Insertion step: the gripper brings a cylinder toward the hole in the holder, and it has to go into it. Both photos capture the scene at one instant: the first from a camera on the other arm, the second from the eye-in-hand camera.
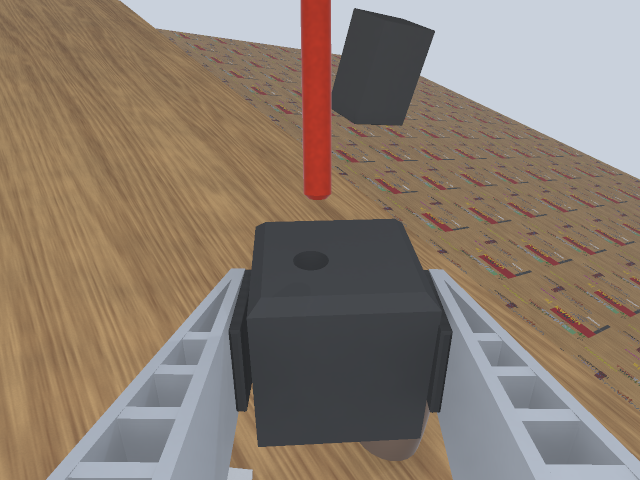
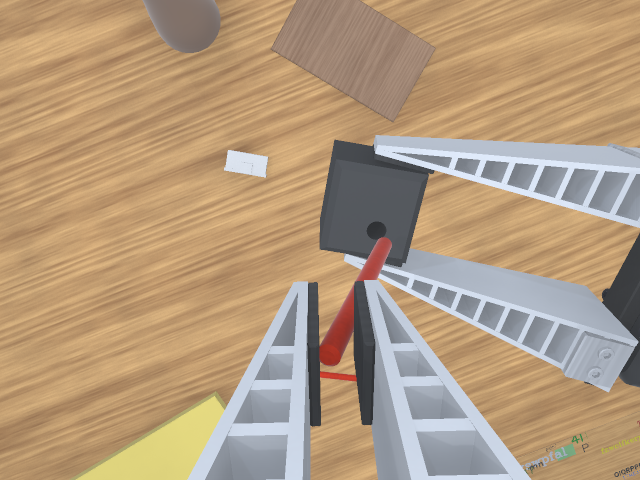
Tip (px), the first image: x=317, y=198
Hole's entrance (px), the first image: x=310, y=260
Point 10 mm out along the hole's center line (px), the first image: x=310, y=210
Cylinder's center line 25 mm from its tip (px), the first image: x=316, y=34
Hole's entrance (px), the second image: x=376, y=230
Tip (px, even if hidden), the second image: x=384, y=243
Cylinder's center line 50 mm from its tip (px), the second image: x=343, y=324
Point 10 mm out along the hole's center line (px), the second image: x=379, y=242
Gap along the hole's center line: 12.6 mm
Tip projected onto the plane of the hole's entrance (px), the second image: x=380, y=228
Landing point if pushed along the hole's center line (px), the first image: x=317, y=263

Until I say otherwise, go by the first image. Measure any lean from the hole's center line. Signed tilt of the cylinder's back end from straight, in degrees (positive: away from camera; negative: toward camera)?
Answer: +16°

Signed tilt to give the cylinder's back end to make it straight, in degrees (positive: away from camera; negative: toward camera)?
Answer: -16°

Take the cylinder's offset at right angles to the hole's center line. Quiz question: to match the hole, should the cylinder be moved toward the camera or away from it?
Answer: Away from it

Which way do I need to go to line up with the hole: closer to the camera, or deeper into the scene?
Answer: Deeper into the scene.

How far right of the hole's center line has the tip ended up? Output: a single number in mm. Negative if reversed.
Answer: +1.1
